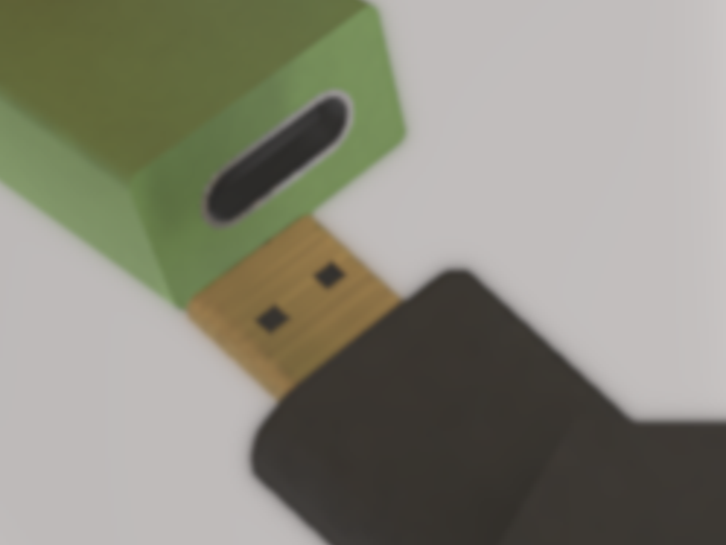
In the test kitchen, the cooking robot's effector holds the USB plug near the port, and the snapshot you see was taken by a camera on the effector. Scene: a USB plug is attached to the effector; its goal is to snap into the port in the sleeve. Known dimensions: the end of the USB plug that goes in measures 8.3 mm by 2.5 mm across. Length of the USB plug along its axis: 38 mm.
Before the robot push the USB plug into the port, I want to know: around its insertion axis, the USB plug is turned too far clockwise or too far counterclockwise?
Too far clockwise

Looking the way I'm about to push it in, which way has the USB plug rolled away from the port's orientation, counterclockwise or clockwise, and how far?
Clockwise, 5°.

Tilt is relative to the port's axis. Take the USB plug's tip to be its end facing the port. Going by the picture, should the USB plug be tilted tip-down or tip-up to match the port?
tip-down

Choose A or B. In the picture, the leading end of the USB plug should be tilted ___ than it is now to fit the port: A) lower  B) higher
A

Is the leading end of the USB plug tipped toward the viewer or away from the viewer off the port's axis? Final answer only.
toward

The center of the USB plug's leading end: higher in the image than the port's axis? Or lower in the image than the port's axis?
lower

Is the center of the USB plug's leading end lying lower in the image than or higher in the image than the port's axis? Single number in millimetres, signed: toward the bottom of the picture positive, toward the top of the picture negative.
+5.0

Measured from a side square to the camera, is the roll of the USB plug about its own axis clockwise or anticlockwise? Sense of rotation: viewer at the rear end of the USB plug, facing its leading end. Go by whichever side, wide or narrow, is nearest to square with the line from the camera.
clockwise
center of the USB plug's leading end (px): (248,263)
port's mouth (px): (278,158)
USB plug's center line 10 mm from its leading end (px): (400,403)
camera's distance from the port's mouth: 10.4 cm
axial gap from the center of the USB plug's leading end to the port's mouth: 1.7 mm
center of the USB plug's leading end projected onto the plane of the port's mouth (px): (223,246)
